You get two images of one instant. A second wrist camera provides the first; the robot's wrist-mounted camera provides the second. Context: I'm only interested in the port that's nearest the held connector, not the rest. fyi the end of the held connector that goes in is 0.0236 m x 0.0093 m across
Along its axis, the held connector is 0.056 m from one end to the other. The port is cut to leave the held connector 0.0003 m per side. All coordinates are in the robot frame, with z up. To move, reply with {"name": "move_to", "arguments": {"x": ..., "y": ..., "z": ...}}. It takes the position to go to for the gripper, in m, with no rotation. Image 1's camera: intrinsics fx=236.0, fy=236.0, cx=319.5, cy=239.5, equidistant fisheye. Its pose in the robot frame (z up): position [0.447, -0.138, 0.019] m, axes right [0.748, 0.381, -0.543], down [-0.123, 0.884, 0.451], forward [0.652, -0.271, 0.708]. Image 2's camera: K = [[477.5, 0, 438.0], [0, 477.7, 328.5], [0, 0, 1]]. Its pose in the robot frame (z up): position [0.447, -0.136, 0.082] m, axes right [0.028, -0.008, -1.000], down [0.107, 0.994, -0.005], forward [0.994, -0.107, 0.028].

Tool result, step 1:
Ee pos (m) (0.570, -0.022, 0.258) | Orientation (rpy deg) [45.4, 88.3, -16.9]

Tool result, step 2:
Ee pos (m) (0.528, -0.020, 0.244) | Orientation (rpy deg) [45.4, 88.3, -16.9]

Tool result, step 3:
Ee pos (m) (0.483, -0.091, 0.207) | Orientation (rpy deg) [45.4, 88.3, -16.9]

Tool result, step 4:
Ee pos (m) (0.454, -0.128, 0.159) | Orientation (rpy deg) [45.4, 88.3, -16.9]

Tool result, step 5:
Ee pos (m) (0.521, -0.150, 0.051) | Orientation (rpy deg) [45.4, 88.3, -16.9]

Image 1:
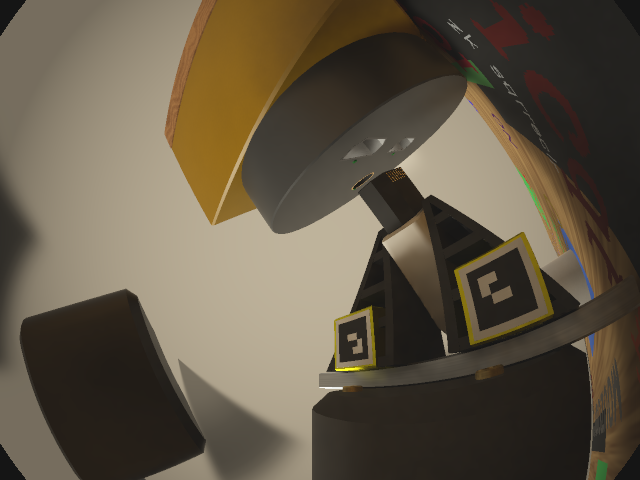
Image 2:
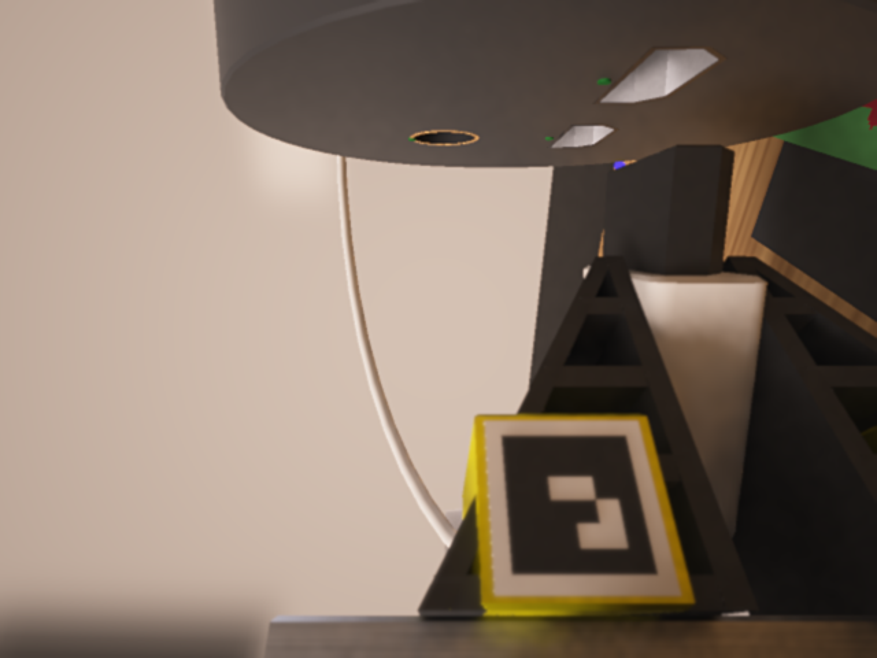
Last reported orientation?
[45.4, 88.3, -16.9]
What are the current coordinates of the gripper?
(0.521, -0.150, 0.051)
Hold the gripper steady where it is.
{"name": "move_to", "arguments": {"x": 0.521, "y": -0.150, "z": 0.051}}
